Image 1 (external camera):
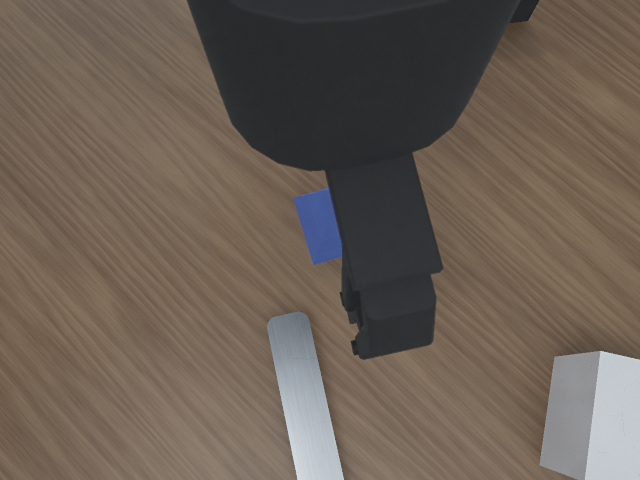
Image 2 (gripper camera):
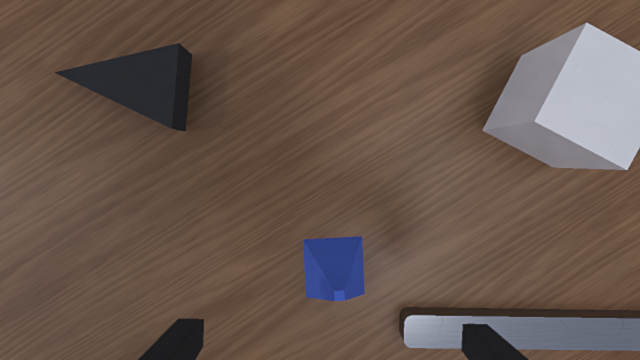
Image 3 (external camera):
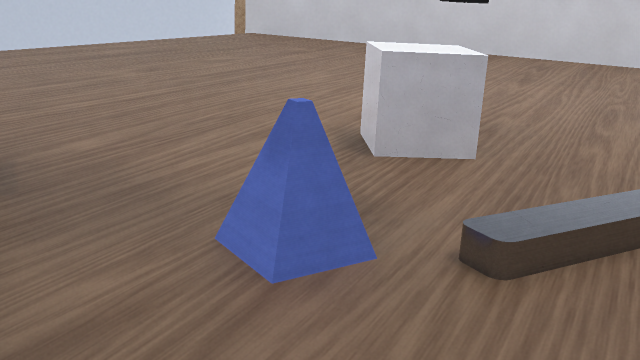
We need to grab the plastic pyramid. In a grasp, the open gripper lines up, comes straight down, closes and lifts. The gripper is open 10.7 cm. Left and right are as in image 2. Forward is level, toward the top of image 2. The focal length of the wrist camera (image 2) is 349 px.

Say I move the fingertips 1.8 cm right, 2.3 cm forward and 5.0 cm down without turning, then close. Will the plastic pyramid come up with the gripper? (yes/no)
no

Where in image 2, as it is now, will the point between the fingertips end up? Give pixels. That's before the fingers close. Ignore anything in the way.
(360, 248)
